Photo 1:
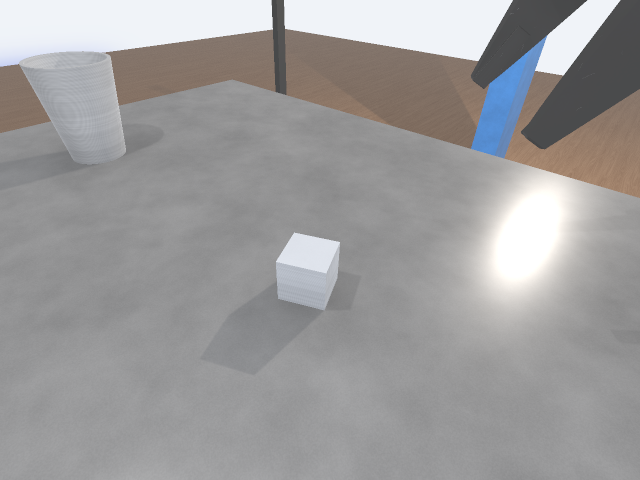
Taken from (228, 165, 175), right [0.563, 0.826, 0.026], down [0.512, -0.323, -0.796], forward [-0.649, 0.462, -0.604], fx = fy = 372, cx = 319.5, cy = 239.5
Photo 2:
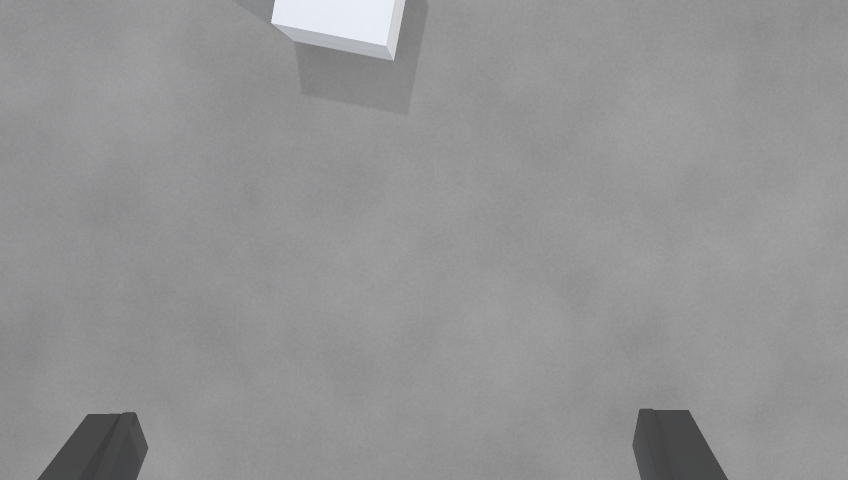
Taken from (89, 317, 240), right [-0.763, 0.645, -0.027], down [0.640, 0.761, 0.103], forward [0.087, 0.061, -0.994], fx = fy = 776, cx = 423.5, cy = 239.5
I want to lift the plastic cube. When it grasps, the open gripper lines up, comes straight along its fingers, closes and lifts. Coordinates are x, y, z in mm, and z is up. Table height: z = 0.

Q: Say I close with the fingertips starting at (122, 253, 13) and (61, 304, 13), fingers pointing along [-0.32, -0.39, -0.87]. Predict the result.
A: A finger catches its edge, and pushes it aside.
